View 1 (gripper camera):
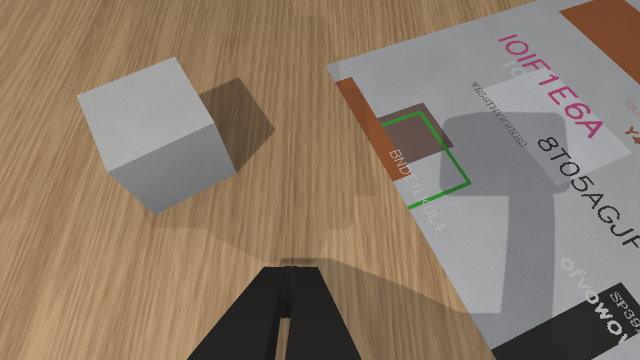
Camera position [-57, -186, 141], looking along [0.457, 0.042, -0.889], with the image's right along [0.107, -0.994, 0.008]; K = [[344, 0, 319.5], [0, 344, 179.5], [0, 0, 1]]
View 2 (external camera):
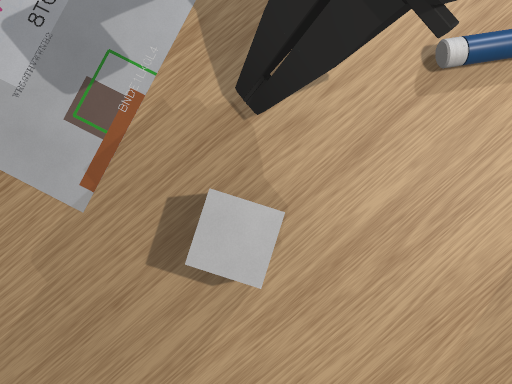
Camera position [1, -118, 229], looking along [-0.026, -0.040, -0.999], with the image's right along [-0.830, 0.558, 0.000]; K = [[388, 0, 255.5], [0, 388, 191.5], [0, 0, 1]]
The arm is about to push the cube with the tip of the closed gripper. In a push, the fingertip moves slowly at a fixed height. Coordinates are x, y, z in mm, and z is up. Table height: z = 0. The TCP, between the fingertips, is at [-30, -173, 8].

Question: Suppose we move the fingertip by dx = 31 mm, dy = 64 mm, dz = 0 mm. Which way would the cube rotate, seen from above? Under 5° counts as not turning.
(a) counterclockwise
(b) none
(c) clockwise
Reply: c

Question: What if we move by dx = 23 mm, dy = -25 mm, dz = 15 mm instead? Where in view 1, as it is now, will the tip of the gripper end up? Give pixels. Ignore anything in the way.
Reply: [364, 208]

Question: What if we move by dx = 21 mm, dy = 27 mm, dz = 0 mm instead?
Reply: [234, 215]

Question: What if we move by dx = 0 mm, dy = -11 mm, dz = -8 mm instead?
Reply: [320, 281]
